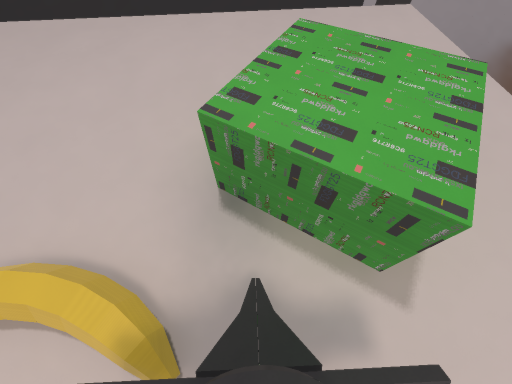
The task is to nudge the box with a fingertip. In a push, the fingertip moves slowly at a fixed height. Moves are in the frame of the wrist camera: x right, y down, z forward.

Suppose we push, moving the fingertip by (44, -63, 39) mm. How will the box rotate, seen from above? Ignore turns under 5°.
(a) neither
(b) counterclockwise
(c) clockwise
a

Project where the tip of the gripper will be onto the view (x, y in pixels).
(311, 182)

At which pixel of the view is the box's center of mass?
(336, 132)

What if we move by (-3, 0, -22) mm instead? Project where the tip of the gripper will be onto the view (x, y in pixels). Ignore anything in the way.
(250, 299)
